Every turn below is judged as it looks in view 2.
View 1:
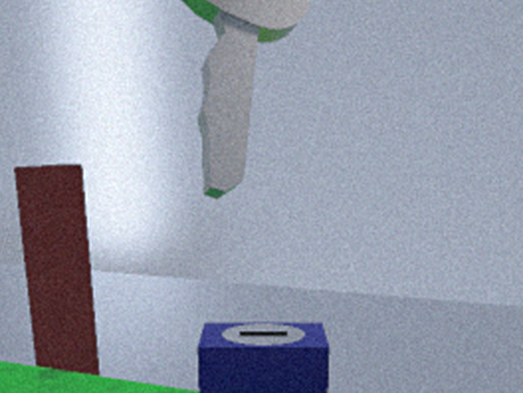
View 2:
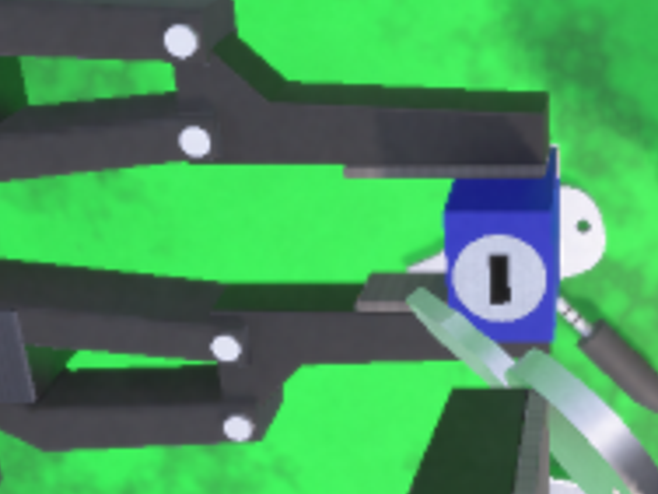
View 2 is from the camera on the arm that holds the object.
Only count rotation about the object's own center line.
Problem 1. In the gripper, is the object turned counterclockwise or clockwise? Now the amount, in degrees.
24.6 deg counterclockwise
